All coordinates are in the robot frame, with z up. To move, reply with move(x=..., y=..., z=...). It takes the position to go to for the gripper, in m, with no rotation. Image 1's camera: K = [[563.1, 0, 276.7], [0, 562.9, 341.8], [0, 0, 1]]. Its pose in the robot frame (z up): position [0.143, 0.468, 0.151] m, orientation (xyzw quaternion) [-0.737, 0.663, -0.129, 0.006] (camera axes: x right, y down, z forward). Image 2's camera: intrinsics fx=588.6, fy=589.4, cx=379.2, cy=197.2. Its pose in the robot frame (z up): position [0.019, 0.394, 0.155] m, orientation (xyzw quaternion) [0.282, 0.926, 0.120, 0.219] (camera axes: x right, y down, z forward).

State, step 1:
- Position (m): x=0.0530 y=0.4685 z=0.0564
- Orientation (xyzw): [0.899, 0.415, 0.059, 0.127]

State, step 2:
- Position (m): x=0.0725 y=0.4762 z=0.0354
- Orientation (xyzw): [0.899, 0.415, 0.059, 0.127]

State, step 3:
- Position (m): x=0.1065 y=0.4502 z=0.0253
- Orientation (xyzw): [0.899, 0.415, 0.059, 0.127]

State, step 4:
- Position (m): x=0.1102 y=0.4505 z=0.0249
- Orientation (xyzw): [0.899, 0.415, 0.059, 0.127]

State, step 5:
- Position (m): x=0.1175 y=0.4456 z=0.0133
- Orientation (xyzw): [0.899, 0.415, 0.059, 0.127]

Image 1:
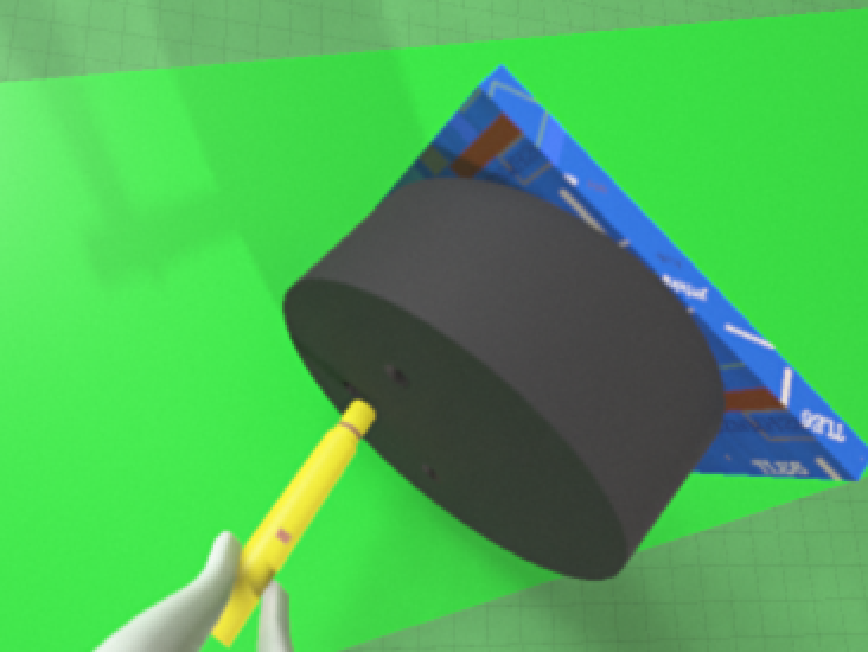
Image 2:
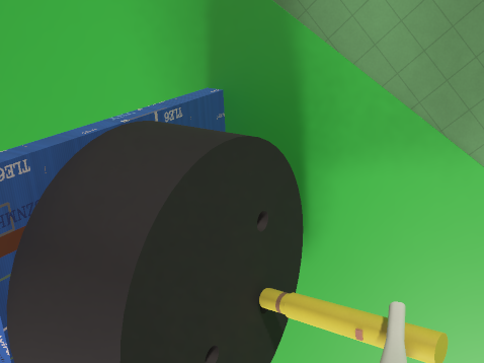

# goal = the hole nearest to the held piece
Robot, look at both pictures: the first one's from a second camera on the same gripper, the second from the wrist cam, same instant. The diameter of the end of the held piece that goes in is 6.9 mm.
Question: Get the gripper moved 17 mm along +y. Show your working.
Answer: Now at x=0.1175 y=0.4456 z=0.0133
Move by x=0.0000 y=0.0170 z=0.0000
x: 0.1175 + 0.0000 = 0.1175
y: 0.4456 + 0.0170 = 0.4626
z: 0.0133 + 0.0000 = 0.0133
So: move(x=0.1175, y=0.4626, z=0.0133)
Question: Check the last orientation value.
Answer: [0.899, 0.415, 0.059, 0.127]
